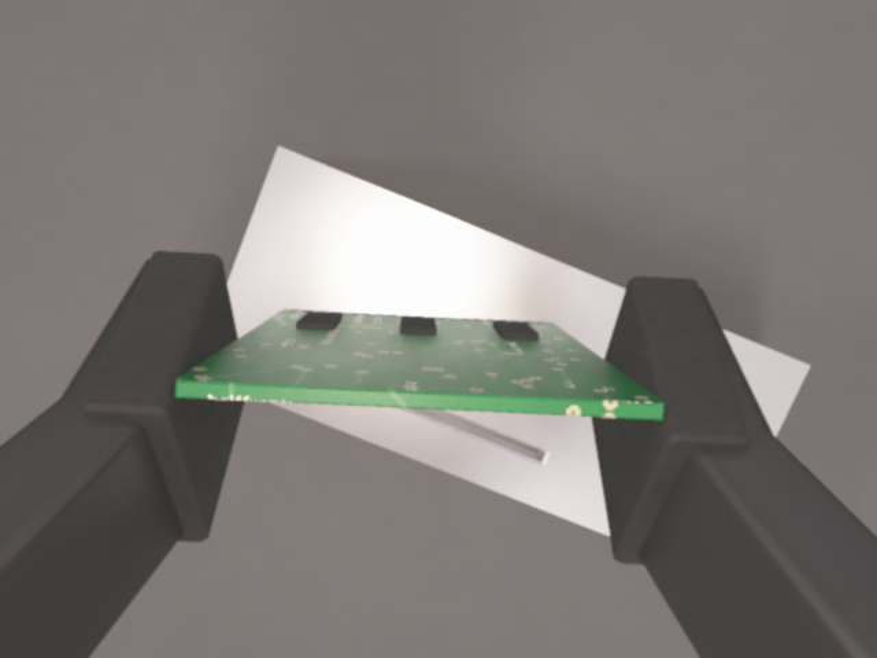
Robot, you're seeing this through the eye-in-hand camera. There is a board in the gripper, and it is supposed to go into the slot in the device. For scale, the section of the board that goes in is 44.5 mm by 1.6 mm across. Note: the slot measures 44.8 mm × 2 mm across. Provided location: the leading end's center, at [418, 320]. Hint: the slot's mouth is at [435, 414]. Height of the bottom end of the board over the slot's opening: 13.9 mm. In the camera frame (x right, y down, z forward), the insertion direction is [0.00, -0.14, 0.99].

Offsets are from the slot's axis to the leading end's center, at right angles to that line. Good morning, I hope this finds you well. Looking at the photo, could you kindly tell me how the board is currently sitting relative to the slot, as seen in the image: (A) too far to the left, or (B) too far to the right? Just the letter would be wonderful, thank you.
A

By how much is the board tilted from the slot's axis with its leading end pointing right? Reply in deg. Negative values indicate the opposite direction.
-1

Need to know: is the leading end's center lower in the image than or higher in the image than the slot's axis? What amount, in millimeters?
19.7 mm higher

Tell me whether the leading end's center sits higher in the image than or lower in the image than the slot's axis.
Higher

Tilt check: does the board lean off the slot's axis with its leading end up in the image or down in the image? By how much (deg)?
0°

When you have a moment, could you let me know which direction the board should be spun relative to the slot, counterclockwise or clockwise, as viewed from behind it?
Clockwise

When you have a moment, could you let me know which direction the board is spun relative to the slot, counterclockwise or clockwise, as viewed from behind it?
Counterclockwise

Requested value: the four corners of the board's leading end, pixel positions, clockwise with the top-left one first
[286, 308], [550, 321], [549, 331], [285, 318]

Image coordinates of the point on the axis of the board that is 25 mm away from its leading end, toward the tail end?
[419, 344]

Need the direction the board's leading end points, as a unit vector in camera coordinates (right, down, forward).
[-0.02, -0.14, 0.99]

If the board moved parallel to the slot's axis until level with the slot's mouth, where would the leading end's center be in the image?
[419, 310]

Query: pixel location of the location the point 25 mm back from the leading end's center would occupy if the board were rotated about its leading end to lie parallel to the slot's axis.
[416, 343]
